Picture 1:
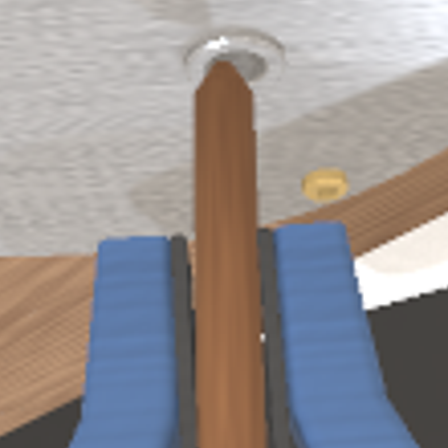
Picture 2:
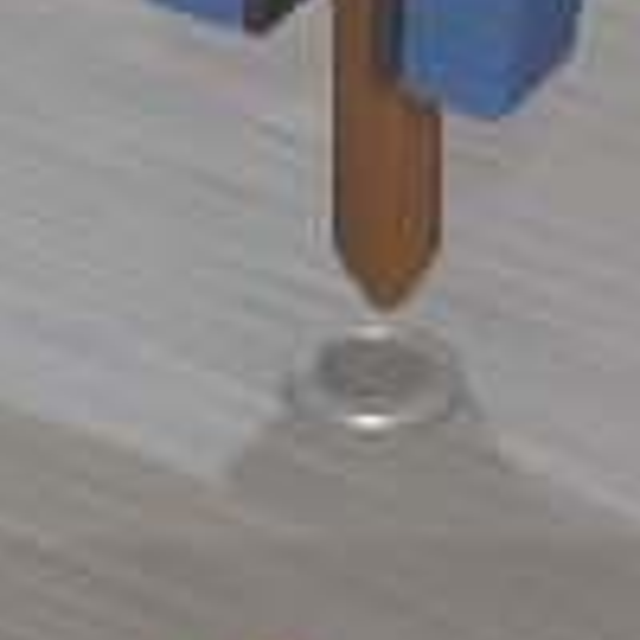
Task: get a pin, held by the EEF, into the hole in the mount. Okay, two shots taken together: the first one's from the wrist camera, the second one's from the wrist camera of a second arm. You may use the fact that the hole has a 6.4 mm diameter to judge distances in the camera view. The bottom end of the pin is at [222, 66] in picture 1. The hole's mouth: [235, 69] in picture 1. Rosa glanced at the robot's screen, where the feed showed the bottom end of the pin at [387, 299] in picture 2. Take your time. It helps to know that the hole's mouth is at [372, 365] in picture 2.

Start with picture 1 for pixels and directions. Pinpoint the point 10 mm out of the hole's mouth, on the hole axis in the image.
[242, 152]

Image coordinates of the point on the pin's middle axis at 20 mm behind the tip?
[227, 243]

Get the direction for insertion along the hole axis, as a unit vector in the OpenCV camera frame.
[-0.07, -0.90, 0.43]

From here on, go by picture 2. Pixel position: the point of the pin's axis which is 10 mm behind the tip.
[387, 150]

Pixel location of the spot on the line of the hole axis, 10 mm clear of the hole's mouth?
[379, 219]

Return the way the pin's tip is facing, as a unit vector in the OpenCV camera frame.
[0.03, 0.66, 0.75]

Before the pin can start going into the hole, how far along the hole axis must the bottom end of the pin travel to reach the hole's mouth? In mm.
2 mm

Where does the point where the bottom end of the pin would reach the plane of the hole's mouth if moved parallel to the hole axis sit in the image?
[385, 325]

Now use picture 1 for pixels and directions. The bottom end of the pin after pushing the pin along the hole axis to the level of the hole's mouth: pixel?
[221, 50]

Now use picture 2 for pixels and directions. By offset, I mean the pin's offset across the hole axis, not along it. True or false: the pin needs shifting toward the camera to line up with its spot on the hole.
True

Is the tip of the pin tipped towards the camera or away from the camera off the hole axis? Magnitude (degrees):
1° towards

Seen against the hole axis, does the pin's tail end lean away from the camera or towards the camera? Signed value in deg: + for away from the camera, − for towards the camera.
1

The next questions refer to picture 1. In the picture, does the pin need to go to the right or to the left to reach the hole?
It needs to go to the right.
